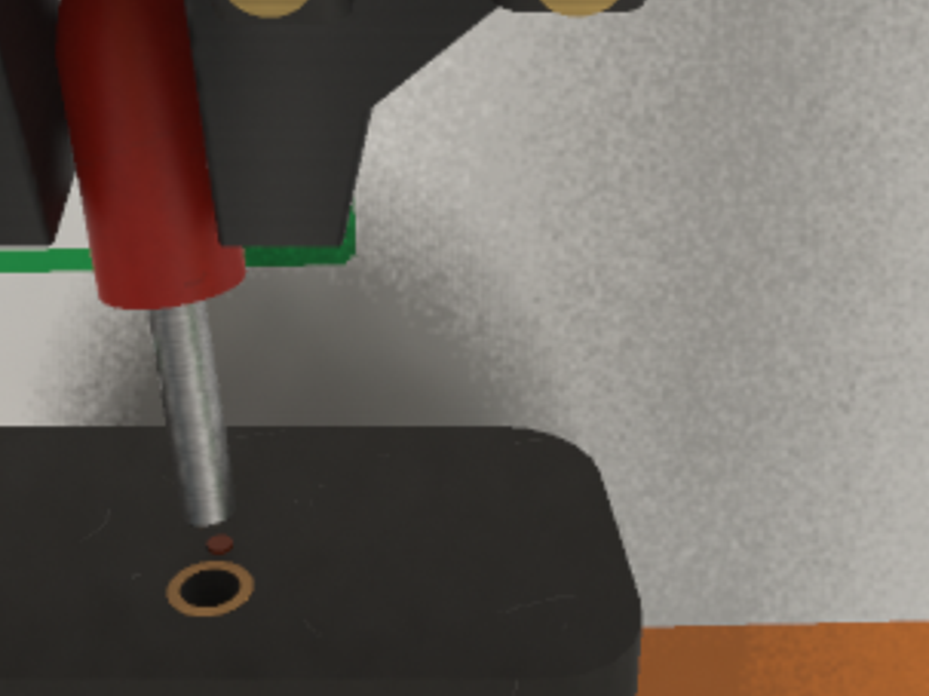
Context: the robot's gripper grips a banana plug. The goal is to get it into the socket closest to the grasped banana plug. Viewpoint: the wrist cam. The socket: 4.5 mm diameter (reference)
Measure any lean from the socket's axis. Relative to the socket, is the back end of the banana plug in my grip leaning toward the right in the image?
No
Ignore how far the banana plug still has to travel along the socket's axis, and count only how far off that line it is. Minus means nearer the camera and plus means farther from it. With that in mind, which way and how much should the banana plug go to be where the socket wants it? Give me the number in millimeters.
+1.2 mm
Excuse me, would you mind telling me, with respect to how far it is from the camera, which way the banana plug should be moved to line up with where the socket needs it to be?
Farther from the camera
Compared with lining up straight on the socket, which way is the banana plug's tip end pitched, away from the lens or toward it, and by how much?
Toward the lens, 4°
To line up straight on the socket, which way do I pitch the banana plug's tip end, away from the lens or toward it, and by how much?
Away from the lens, 4°
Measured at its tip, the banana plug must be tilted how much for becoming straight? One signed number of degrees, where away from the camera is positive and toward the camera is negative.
+4°
